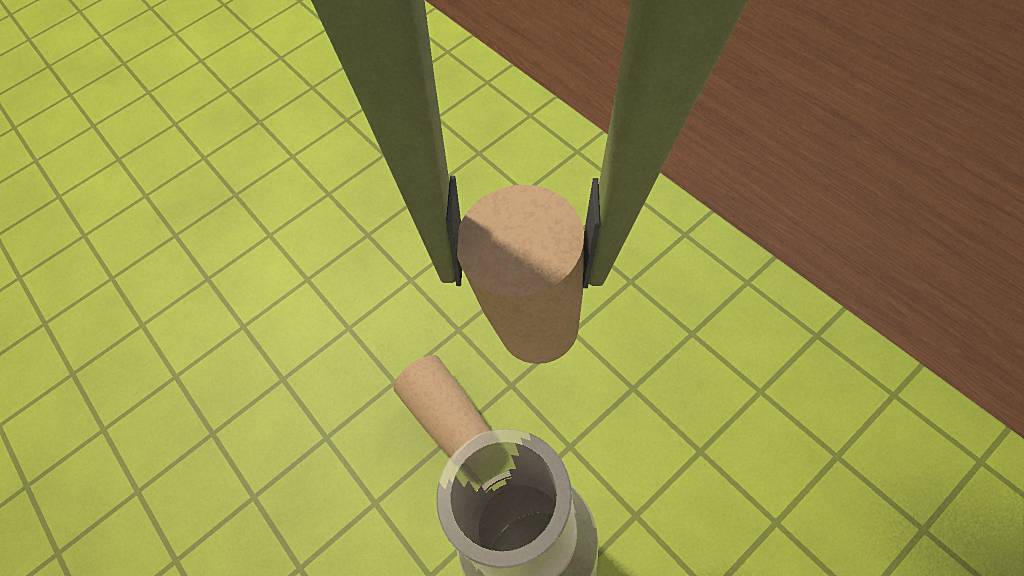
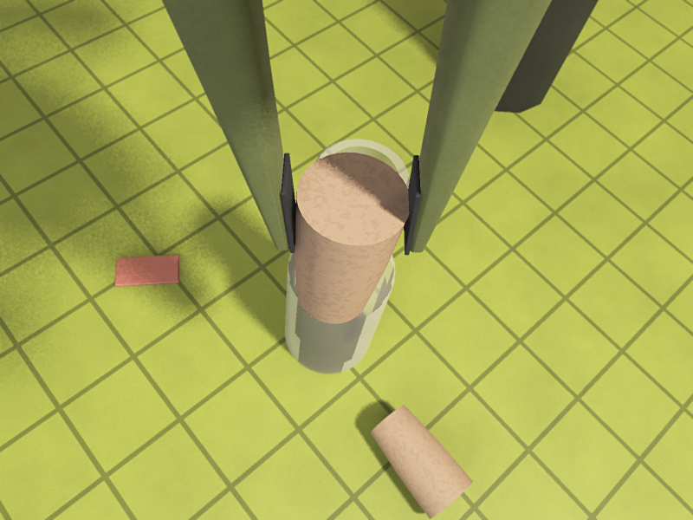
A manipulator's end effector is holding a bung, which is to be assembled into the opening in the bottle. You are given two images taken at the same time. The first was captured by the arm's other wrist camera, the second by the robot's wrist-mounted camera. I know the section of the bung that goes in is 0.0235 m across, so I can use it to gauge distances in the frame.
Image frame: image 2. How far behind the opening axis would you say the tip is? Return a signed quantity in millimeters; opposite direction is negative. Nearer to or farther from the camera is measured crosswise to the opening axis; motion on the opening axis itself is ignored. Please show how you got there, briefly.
Image 2: tip at (332, 290), opening at (361, 177)
Image 1: tip at (538, 326), opening at (503, 494)
Let g be the gap along the axis, d the offset away from image 2's camera, and s the offset to the right in image 2
s ≈ -1.4 mm
In image 2 it looks -32.2 mm out along the axis: 0.59 g + 0.81 d + 0.01 s = -32.2
In image 1 it looks 31.3 mm out along the axis: 0.24 g - 0.76 d + 0.6 s = 31.3
Solving: g = 2.4 mm, d = -41.5 mm
Final answer: -41.5
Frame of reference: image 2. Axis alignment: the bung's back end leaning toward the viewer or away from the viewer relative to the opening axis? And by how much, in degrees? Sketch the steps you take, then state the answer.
Tip at (332, 290)
30 mm back along its center line: (346, 231)
If it were straight, that would be at (343, 237)
The difference has a component of 6.2 px away from the viewer
At about 3.68 px/mm, that's 6.2 / 3.68 = 1.7 mm
Its back end leans asin(1.7 / 30) = 3° that way, so its tip points toward the viewer
Final answer: away, 3°
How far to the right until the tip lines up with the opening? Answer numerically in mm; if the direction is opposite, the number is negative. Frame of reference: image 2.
1.4
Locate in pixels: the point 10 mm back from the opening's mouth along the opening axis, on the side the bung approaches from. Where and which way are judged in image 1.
(497, 484)
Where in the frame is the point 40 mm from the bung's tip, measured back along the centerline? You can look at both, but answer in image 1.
(521, 247)
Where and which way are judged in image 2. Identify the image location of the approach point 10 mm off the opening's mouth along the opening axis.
(365, 157)
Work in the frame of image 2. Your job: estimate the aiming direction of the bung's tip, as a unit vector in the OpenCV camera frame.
[-0.12, 0.52, 0.85]
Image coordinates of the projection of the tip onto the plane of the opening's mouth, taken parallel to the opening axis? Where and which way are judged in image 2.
(332, 294)
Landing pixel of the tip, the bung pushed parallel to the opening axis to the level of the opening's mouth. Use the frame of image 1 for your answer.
(539, 330)
